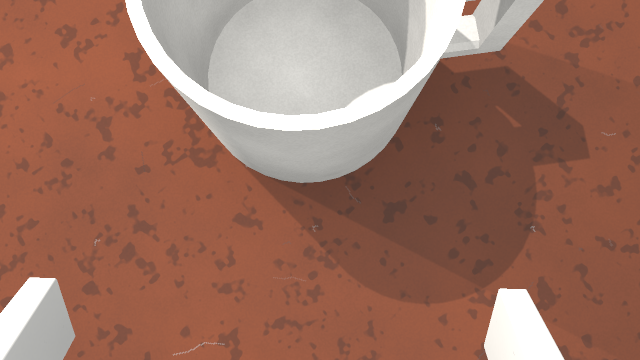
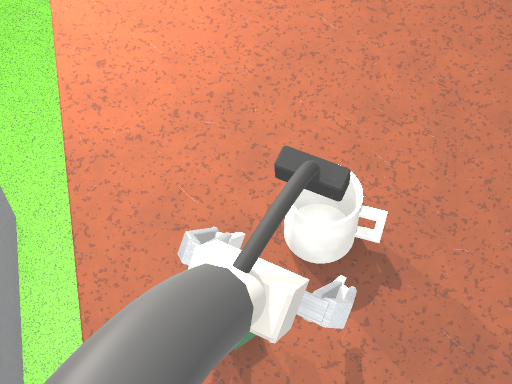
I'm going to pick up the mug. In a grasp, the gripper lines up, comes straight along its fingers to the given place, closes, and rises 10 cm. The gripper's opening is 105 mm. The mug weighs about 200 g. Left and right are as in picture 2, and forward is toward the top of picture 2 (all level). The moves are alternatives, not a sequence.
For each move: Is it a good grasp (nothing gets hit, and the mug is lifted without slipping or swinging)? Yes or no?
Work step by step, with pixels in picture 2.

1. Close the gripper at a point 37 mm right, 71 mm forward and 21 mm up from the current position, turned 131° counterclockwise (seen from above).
Open fingertips: [308, 153] and [338, 235]
Their height above the table: 79 mm
Way in: clear.
The fingers overlap it by 10 mm from their tips.
Width at the pads: 78 mm
Once gripped, the pads press on it head-on.
Weight: about 200 g
Center of mass: [326, 217]
The pads can hold that.
Answer: Yes

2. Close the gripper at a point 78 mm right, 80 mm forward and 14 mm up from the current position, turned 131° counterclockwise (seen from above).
Open fingertips: [345, 150] and [378, 230]
Their height above the table: 72 mm
Way in: clear.
The fingers overlap it by 5 mm from their tips.
They meet a corner or a slope.
That's too steep for friction to hold.
Answer: No

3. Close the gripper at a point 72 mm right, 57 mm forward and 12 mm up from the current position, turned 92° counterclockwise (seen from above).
Open fingertips: [339, 249] and [373, 171]
Their height above the table: 70 mm
Way in: clear.
The fingers overlap it by 9 mm from their tips.
Width at the pads: 52 mm
Once gripped, the pads press on it head-on.
Weight: about 200 g
Center of mass: [326, 217]
The pads can hold that.
Answer: Yes

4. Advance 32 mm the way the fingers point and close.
Open fingertips: [251, 239] and [342, 279]
Their height above the table: 34 mm
Way in: clear.
Between the pads: nothing. They close 17 mm to the side of it.
Answer: No

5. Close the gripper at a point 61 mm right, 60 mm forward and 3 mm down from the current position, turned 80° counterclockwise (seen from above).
Open fingertips: [317, 249] and [371, 182]
Their height above the table: 55 mm
Way in: clear.
The fingers overlap it by 29 mm from their tips.
Width at the pads: 69 mm
Once gripped, the pads press on it about 10° from head-on.
Weight: about 200 g
Center of mass: [326, 217]
The pads can hold that.
Answer: Yes

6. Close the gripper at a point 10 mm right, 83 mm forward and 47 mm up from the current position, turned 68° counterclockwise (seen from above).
Open fingertips: [260, 197] and [335, 141]
Their height above the table: 105 mm
Way in: clear.
Between the pads: nothing. They close 24 mm short of it.
Answer: No

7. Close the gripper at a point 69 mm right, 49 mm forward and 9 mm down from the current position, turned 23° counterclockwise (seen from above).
Open fingertips: [302, 223] and [402, 229]
Their height above the table: 49 mm
Way in: a finger hits the mug at [303, 218].
Answer: No

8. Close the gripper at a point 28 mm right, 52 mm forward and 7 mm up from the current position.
Open fingertips: [269, 196] and [361, 235]
Their height above the table: 65 mm
Way in: clear.
The fingers overlap it by 23 mm from their tips.
Width at the pads: 72 mm
Once gripped, the pads press on it about 20° from head-on.
Weight: about 200 g
Center of mass: [326, 217]
The pads can hold that.
Answer: Yes
